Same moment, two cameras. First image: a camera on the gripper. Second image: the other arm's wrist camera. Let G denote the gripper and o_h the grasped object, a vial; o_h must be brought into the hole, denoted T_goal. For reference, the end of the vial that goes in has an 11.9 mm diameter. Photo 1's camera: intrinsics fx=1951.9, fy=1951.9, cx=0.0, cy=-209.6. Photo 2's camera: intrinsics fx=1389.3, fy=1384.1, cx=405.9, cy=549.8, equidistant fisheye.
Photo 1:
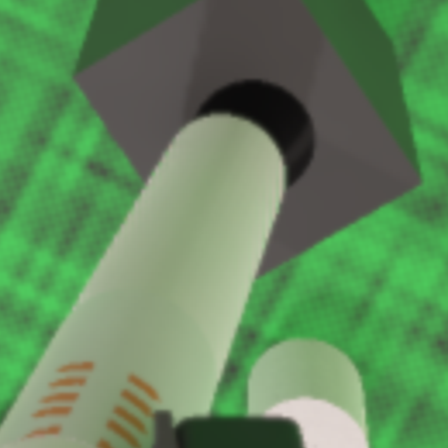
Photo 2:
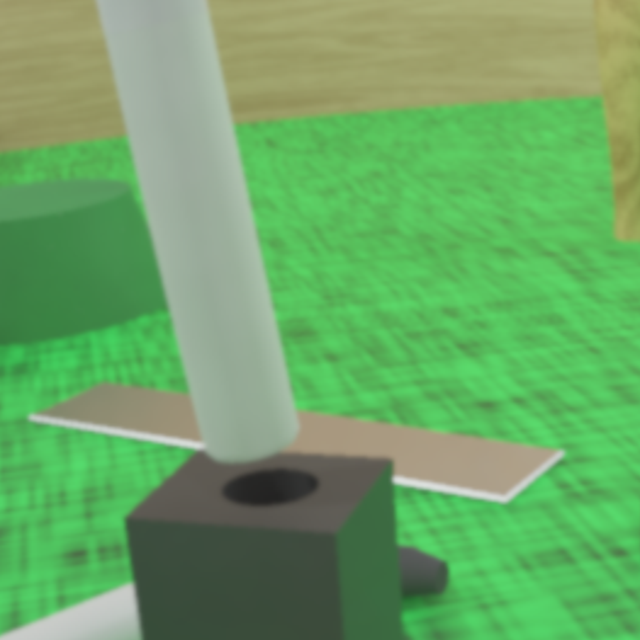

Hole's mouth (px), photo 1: (253, 138)
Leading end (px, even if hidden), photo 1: (224, 172)
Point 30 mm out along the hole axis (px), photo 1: (250, 255)
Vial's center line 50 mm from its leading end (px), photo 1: (139, 356)
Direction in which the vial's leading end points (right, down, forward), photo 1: [0.24, -0.08, 0.97]
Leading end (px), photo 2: (253, 444)
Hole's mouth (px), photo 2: (270, 486)
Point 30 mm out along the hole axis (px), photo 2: (249, 256)
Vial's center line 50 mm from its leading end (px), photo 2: (161, 45)
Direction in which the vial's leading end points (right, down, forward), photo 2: [0.18, 0.89, 0.43]
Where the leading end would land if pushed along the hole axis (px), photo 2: (258, 495)
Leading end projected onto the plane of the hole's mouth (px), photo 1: (226, 148)
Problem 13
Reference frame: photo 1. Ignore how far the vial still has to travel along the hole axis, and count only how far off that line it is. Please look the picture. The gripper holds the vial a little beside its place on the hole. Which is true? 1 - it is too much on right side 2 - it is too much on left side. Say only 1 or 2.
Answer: 2
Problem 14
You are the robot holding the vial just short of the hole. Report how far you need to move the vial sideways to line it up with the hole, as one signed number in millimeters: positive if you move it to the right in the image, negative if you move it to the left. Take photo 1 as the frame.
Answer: +2.6 mm
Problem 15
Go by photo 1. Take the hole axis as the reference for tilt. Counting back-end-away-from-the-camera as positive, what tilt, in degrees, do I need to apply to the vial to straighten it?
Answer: 4 degrees
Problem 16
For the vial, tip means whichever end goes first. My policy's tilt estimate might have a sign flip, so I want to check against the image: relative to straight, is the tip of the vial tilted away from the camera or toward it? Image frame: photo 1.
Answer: The tip is tilted away from the camera.
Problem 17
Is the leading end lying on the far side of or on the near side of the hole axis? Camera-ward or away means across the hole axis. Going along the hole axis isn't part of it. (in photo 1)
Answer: Far side
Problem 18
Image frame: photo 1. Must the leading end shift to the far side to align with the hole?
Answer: No
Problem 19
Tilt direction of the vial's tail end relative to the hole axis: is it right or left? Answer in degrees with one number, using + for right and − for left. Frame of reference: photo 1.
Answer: -6
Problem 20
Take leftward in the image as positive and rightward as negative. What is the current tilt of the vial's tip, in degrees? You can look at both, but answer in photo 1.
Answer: -6°
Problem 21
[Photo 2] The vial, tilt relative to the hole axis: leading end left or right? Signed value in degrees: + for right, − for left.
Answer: 7
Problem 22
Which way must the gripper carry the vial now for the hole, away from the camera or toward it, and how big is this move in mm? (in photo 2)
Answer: Away from the camera, 2.4 mm.
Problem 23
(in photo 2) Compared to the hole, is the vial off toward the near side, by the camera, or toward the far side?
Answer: Toward the near side, 2.4 mm.
